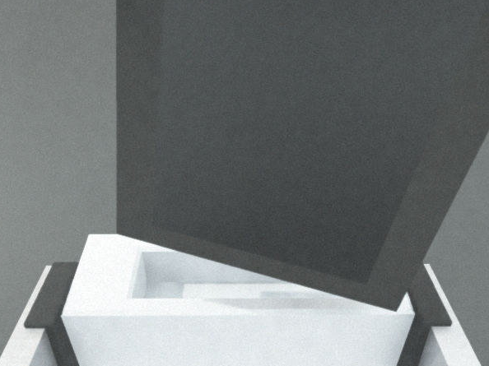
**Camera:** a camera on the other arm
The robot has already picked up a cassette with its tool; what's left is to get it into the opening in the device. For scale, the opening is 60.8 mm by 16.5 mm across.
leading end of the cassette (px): [260, 251]
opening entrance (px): [258, 270]
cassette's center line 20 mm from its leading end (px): [278, 171]
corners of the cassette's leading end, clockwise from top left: [144, 198], [395, 265], [396, 313], [116, 235]
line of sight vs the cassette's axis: 52°
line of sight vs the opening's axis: 45°
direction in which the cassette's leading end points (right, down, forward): [-0.15, 0.77, 0.62]
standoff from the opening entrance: 13.6 mm
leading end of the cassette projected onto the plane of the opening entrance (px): [258, 293]
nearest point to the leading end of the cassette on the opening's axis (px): [260, 228]

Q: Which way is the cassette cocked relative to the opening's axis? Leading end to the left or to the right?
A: left

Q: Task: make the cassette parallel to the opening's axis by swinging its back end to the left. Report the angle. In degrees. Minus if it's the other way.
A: 9

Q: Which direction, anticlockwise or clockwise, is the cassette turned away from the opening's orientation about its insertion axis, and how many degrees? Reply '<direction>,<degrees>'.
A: clockwise,14

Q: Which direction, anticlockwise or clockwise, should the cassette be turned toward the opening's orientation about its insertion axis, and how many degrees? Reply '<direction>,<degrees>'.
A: anticlockwise,14

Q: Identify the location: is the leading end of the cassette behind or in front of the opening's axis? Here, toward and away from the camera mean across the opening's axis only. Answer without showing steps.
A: in front

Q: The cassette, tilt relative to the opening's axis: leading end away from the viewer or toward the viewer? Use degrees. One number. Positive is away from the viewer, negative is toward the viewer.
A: -4

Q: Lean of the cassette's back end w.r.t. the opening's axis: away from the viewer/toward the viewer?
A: away
